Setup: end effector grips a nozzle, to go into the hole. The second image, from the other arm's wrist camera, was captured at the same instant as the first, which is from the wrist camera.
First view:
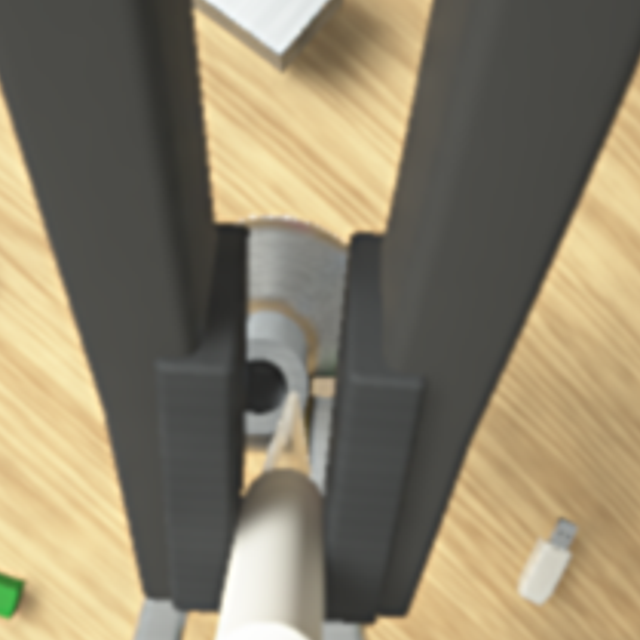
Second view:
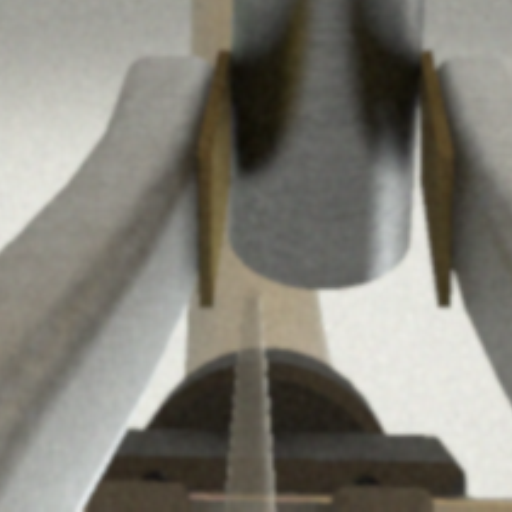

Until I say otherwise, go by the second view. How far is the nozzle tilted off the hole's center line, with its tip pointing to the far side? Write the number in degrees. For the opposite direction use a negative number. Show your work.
Tip at (252,292)
20 mm back along its center line: (250,483)
If it were straight, that would be at (248,466)
The difference has a component of 17.4 px to the near side
At about 7.7 px/mm, that's 17.4 / 7.7 = 2.3 mm
Its back end leans asin(2.3 / 20) = 7° that way, so its tip points to the far side
=> +7
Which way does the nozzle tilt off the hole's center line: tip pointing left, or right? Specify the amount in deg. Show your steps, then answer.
Tip at (252,292)
20 mm back along its center line: (250,483)
If it were straight, that would be at (248,466)
The difference has a component of 2.6 px right
At about 10.68 px/mm, that's 2.6 / 10.68 = 0.2 mm
Its back end leans asin(0.2 / 20) = 1° that way, so its tip points left
=> 1° left
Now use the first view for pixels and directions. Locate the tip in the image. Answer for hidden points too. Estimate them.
(293,396)
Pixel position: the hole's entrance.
(258,386)
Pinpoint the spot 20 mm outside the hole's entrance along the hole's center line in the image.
(253,408)
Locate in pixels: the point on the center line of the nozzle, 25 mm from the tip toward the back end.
(289,446)
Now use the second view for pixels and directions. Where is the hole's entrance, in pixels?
(319,232)
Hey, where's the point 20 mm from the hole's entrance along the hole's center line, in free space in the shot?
(312,412)
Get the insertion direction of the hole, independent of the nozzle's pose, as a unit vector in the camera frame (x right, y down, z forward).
[0.03, -0.92, -0.39]
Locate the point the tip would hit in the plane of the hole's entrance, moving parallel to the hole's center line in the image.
(253,232)
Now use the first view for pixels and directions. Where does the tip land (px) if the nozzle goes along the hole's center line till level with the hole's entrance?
(294,390)
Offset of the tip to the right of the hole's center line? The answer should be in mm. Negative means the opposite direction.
+5.9
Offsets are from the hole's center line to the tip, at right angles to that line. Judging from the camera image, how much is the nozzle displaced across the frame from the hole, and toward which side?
5.9 mm toward the right
